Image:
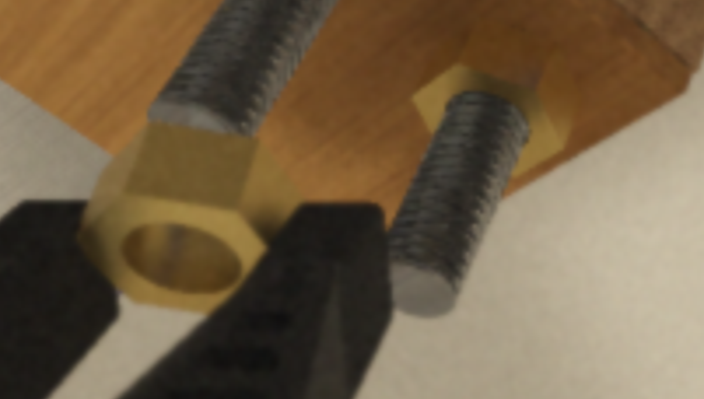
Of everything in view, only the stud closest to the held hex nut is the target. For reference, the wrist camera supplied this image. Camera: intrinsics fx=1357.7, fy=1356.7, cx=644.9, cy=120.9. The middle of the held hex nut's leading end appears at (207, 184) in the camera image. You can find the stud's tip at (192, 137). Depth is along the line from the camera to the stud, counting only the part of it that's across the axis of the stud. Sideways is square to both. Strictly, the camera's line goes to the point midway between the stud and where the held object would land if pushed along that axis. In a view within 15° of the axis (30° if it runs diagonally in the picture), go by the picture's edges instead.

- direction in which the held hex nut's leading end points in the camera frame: [0.04, -0.73, 0.68]
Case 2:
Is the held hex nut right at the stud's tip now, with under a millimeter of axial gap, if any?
no
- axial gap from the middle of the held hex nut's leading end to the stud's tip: 5.2 mm
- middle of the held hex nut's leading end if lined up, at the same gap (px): (159, 188)
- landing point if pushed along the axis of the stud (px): (239, 133)
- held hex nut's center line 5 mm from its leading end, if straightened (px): (175, 237)
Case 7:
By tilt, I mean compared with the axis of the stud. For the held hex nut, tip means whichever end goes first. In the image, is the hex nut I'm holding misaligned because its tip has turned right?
No
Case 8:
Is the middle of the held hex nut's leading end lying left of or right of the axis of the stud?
right
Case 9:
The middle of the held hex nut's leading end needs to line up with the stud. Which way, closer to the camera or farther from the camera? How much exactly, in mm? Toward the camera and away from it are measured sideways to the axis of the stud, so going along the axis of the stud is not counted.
farther, 3.7 mm
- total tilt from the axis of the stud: 12°
